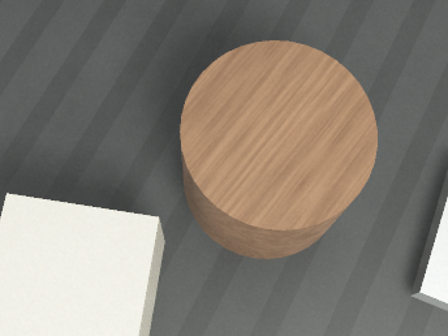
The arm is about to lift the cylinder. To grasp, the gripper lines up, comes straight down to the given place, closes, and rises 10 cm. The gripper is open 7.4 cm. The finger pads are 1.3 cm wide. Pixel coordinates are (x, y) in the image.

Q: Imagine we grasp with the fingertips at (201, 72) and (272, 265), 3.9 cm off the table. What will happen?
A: It's held firmly, and lifts cleanly.
